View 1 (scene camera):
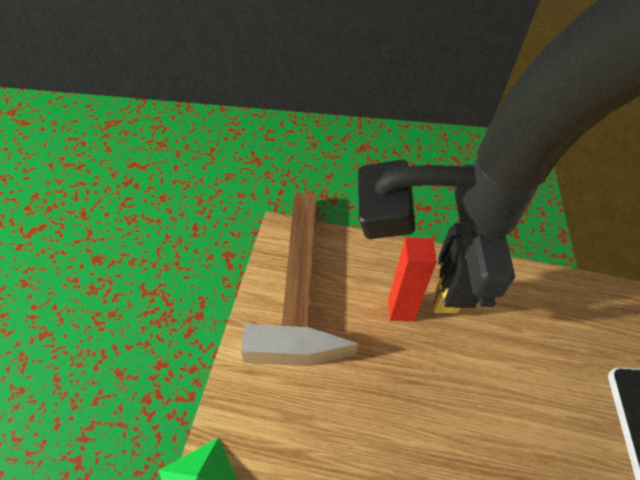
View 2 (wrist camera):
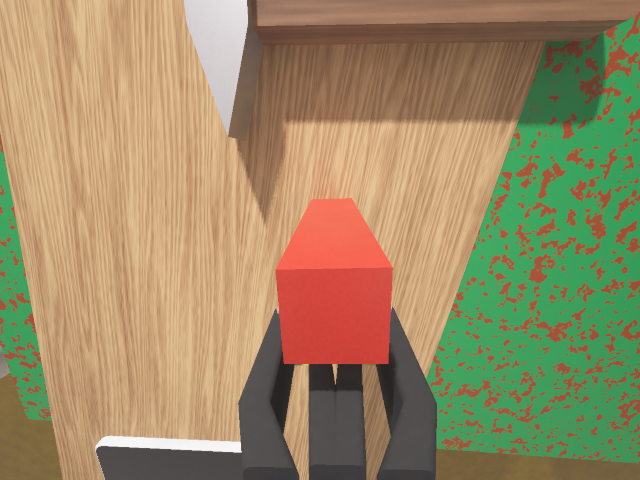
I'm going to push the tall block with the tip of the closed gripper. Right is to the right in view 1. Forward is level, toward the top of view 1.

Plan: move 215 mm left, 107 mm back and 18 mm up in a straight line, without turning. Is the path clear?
No.
